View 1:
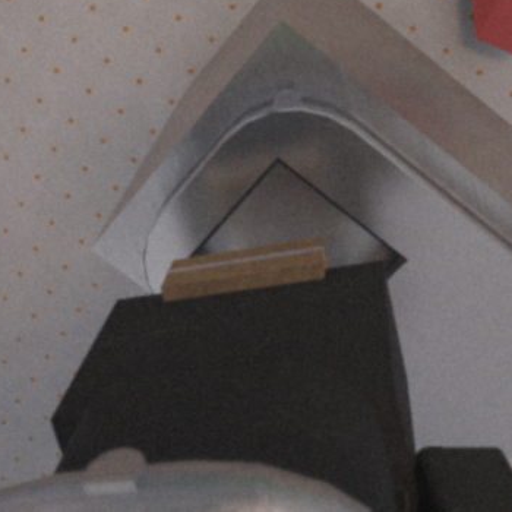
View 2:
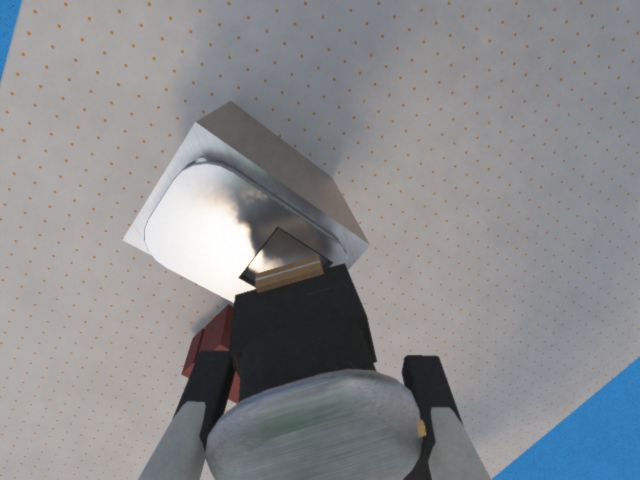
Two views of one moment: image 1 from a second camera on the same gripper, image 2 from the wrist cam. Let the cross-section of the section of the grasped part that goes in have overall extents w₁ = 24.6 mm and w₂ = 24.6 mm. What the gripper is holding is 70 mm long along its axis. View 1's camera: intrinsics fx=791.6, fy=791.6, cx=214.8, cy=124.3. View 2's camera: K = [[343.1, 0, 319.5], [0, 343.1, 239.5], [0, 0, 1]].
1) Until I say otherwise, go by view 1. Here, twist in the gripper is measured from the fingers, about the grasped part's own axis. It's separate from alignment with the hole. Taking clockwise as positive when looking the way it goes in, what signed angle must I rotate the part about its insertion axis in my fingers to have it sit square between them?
15°

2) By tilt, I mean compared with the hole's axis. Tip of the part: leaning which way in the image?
Right

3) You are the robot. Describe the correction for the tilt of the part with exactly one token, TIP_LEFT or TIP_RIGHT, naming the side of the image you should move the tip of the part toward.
TIP_LEFT

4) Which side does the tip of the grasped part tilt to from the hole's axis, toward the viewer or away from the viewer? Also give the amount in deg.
Away, 1 deg

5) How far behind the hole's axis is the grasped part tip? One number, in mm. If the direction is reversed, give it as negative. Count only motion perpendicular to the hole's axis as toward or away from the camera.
+0.8

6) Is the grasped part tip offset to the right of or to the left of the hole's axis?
Left

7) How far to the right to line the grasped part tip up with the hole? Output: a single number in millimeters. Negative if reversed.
+3.3
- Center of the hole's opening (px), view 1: [289, 265]
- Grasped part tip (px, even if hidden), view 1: [264, 313]
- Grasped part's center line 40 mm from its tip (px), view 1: [229, 489]
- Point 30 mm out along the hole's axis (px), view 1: [281, 364]
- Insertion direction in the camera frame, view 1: [0.13, -0.31, 0.94]
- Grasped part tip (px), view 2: [295, 288]
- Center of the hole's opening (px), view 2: [285, 270]
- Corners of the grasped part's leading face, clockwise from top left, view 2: [257, 272], [316, 255], [330, 302], [275, 318]
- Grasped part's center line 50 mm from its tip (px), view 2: [312, 395]
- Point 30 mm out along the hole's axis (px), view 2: [288, 312]
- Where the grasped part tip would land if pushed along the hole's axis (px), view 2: [293, 268]
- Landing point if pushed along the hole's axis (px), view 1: [270, 267]

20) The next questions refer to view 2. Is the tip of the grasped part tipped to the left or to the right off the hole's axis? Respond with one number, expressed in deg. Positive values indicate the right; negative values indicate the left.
-2

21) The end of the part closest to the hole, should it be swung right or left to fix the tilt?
It should be swung right.
